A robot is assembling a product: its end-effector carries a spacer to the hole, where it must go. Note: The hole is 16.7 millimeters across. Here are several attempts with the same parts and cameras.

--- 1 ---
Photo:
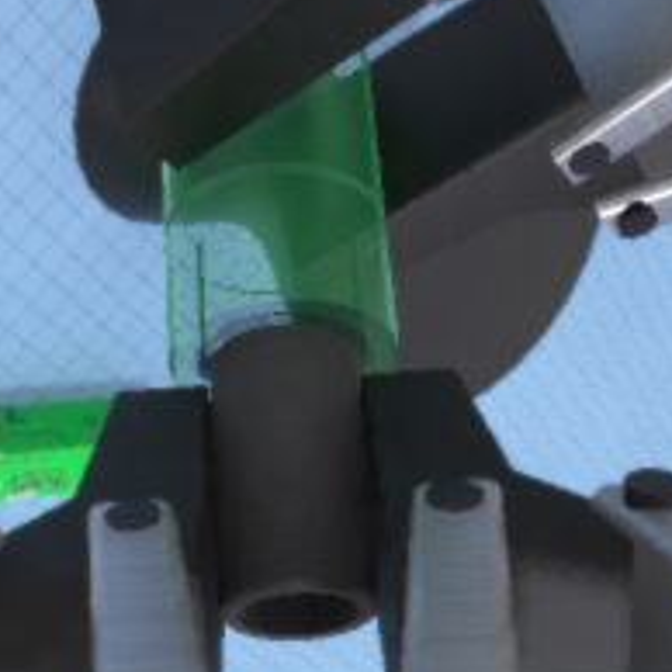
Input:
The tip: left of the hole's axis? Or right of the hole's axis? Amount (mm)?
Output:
0 mm

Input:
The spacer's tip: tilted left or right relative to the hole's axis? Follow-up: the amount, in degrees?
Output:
0 degrees

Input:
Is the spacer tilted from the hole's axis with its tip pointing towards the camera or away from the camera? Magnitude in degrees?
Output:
0 degrees

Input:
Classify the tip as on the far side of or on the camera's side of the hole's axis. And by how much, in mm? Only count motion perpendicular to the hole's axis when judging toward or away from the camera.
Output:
0 mm

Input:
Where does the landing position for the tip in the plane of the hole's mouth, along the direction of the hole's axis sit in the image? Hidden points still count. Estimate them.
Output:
(283, 362)

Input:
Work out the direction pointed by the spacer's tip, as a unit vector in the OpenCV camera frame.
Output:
[-0.02, -0.89, 0.46]

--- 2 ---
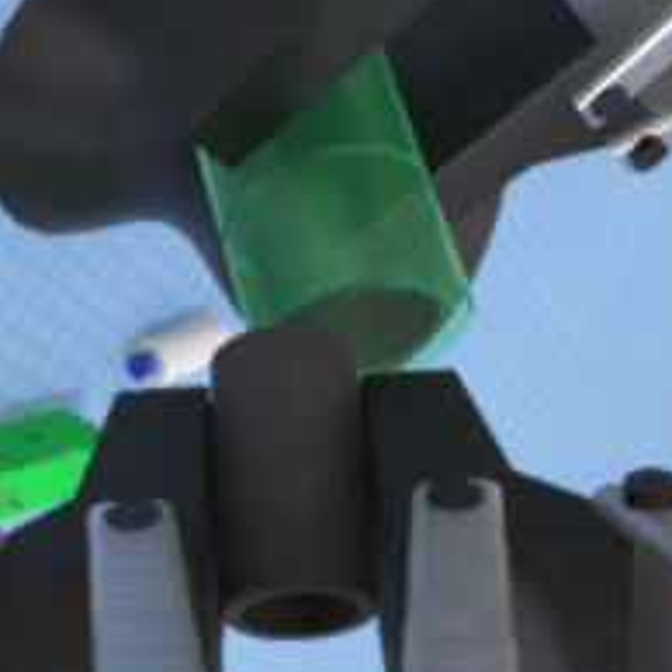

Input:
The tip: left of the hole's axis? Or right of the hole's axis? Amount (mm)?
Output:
left, 9 mm

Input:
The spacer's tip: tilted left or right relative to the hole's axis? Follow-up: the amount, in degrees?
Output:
right, 10 degrees

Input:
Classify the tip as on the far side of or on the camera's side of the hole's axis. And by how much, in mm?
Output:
camera's side, 5 mm

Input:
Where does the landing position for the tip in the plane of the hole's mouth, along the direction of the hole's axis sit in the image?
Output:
(276, 340)

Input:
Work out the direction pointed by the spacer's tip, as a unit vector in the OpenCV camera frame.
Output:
[-0.02, -0.89, 0.46]

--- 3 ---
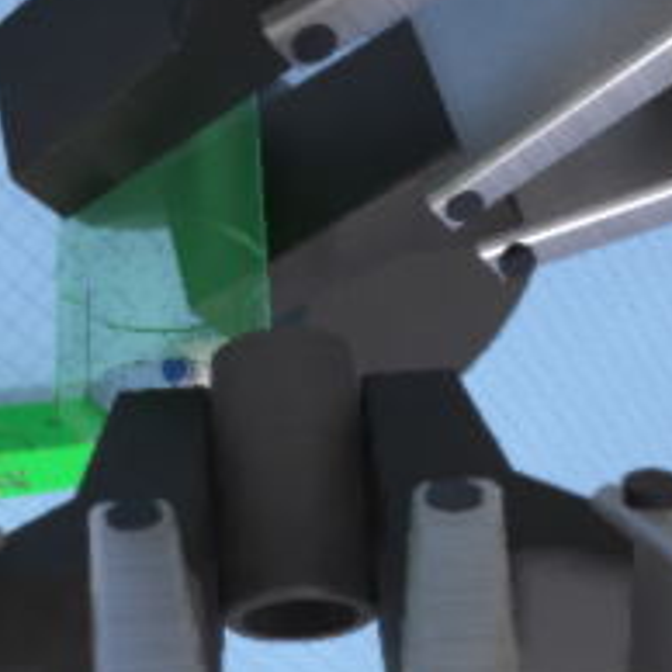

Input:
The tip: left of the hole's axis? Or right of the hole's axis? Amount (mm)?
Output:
right, 12 mm

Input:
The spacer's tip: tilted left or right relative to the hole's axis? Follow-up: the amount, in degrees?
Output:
0 degrees

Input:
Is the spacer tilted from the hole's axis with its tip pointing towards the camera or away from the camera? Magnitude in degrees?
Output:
towards, 1 degree

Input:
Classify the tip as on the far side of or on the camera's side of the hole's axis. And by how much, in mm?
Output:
camera's side, 8 mm

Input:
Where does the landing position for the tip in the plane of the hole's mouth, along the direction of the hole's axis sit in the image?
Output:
(282, 360)

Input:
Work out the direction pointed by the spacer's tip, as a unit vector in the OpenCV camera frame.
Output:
[-0.02, -0.90, 0.43]

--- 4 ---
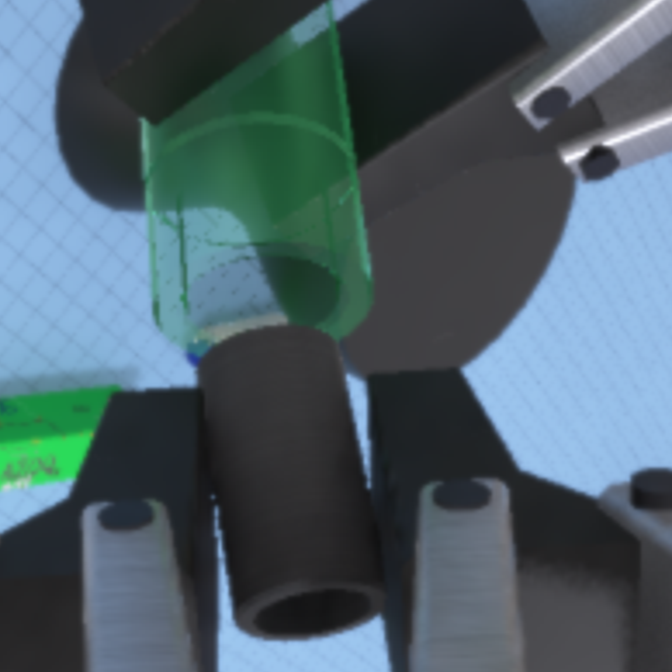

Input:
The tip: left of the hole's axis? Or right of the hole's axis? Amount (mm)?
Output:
0 mm

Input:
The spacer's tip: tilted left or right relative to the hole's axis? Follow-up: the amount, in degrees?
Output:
left, 4 degrees

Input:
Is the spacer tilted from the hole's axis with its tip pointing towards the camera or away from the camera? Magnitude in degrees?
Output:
0 degrees

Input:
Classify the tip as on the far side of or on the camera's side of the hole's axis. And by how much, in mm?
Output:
camera's side, 2 mm

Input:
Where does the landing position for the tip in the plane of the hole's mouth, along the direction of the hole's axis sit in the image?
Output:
(260, 293)

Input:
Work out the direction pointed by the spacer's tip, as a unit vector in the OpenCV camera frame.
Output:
[-0.12, -0.87, 0.47]

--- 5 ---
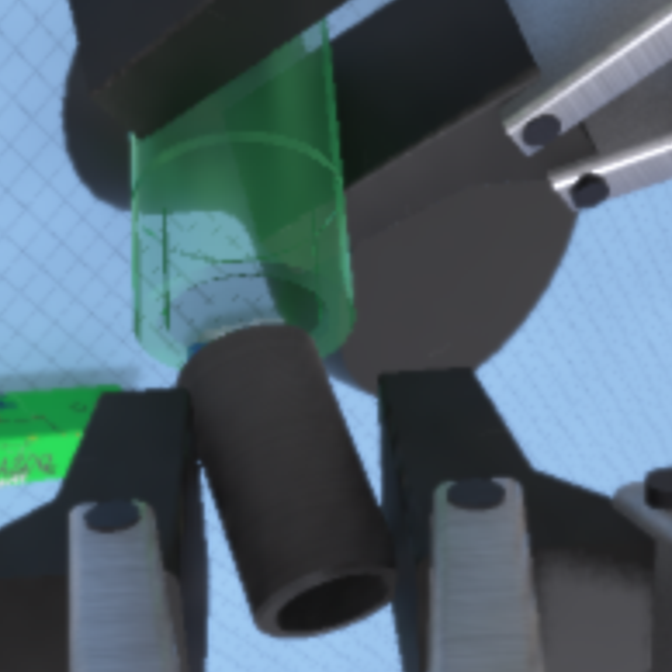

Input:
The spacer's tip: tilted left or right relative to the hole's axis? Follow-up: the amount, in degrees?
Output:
left, 15 degrees

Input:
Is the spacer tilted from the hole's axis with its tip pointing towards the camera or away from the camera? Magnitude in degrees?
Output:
away, 2 degrees

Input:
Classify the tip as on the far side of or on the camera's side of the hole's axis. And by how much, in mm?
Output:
camera's side, 3 mm

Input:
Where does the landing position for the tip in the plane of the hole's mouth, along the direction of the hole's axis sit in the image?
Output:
(242, 311)

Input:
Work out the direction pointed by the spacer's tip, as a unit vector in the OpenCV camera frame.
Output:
[-0.27, -0.83, 0.49]

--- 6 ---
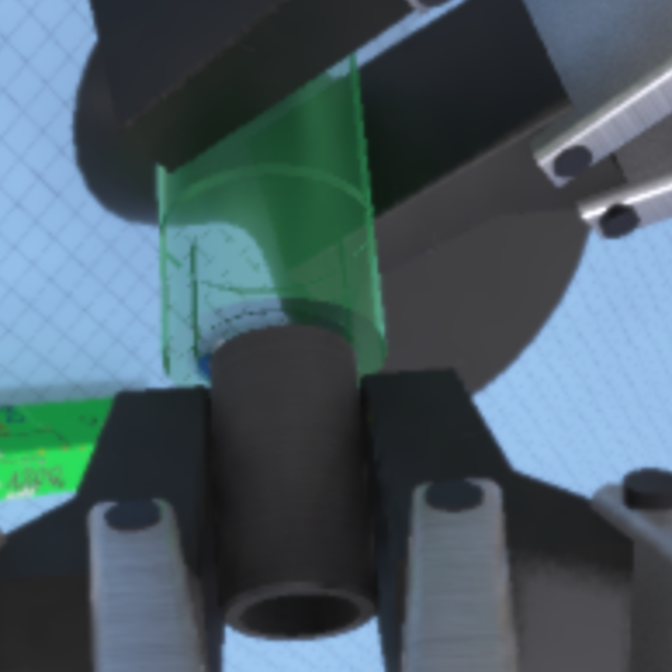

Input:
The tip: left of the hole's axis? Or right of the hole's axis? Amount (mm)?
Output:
right, 1 mm

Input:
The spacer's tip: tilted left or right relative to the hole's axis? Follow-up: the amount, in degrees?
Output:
0 degrees

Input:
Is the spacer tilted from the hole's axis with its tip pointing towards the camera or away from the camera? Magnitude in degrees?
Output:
0 degrees

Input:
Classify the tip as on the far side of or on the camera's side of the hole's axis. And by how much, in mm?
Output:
camera's side, 4 mm

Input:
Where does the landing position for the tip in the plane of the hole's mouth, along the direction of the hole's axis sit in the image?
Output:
(280, 339)

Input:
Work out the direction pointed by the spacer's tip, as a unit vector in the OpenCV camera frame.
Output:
[-0.02, -0.89, 0.46]

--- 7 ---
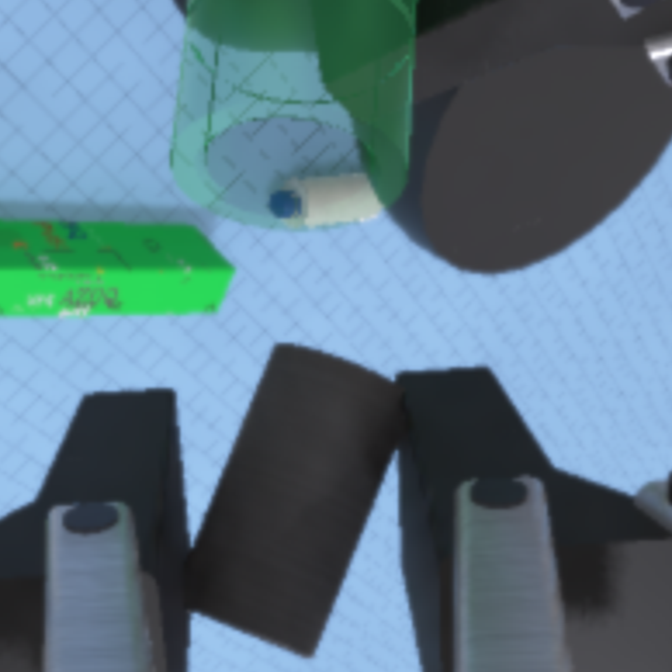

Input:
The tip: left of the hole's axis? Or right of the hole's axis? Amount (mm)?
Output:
right, 7 mm

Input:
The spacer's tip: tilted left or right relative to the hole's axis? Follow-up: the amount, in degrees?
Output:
right, 17 degrees

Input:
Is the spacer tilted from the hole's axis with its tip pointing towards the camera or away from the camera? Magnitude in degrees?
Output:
towards, 14 degrees

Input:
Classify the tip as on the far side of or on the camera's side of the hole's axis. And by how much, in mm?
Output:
far side, 8 mm

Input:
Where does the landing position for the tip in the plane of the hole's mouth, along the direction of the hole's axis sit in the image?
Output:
(353, 219)

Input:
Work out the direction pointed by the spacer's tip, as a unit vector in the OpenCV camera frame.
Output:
[0.38, -0.92, 0.10]

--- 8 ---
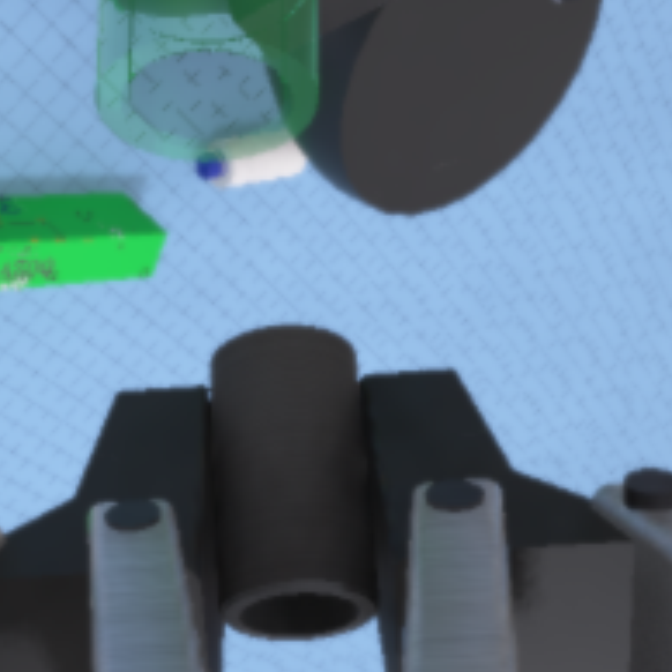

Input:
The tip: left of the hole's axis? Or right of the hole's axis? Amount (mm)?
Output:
right, 8 mm

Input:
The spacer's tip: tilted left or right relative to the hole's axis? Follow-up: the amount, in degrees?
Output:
left, 2 degrees

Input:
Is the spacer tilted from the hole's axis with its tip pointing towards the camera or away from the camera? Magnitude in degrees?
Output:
away, 7 degrees

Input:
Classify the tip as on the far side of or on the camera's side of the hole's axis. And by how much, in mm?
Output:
far side, 6 mm

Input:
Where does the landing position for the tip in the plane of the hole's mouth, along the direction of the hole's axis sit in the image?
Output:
(280, 131)

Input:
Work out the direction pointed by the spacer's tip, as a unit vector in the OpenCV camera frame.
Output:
[-0.02, -0.89, 0.46]
